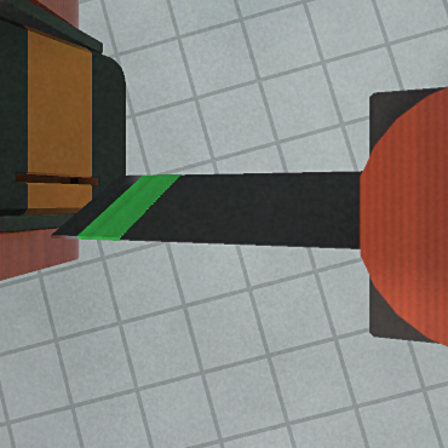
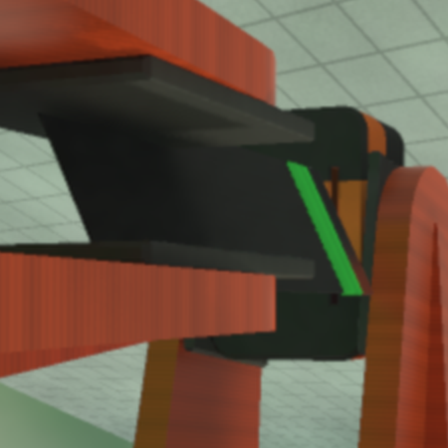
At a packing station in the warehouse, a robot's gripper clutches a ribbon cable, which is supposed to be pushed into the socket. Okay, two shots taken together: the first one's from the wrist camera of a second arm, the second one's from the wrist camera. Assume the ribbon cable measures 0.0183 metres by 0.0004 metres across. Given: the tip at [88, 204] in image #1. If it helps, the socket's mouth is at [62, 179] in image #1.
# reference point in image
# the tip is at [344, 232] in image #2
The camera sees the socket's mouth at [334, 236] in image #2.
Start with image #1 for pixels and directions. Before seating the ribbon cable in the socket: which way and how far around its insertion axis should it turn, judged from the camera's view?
clockwise 26°
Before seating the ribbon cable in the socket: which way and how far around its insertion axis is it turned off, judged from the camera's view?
counterclockwise 26°
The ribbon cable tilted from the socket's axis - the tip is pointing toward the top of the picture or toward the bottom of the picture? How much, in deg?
0°
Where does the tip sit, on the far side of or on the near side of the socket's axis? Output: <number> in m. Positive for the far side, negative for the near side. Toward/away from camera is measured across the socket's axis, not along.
0.000
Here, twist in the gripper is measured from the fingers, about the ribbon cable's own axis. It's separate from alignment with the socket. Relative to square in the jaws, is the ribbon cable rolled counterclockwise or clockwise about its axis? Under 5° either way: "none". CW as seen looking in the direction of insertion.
counterclockwise
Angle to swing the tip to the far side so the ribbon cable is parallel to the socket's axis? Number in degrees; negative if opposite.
0
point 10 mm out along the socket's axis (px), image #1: [123, 178]
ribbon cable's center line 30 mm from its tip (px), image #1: [310, 205]
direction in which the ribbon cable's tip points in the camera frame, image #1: [-0.88, 0.00, 0.48]
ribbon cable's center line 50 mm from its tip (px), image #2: [123, 191]
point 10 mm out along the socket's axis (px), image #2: [303, 230]
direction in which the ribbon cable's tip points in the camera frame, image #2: [0.33, 0.01, 0.94]
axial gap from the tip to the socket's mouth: 0.004 m
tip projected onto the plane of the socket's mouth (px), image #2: [357, 234]
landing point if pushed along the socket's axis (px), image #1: [62, 204]
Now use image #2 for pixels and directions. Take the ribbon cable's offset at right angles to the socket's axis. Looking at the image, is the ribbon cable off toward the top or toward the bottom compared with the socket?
It's off toward the top of the image.
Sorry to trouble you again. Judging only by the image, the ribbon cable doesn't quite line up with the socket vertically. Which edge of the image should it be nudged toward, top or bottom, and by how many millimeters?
Bottom, 1 mm
